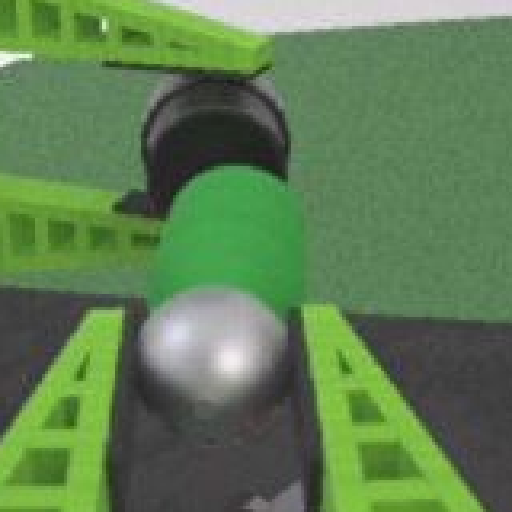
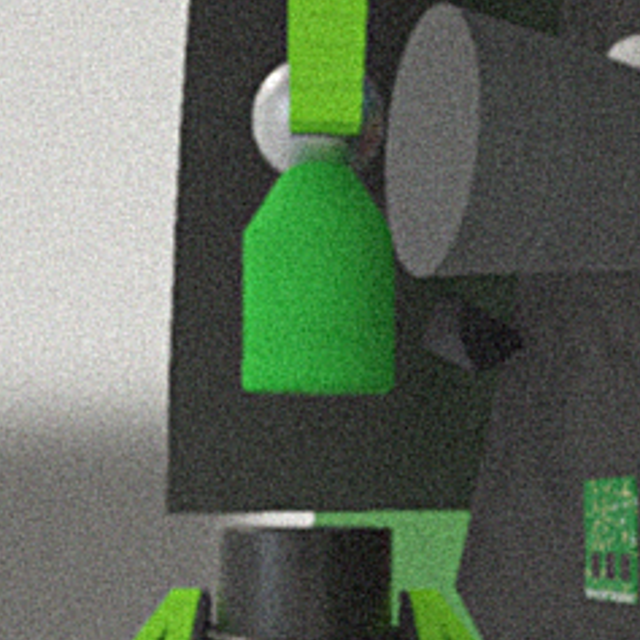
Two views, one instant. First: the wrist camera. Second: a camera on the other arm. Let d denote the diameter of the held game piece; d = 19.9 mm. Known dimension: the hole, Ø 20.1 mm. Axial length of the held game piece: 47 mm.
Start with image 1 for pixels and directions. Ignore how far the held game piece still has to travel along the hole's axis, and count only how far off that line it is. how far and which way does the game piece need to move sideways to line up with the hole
3 mm left
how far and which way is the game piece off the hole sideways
3 mm right
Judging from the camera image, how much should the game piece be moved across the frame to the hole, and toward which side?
3 mm toward the left
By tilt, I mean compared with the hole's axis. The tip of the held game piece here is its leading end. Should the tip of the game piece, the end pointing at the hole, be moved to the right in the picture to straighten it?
No
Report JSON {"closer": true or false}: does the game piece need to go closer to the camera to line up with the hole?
{"closer": true}
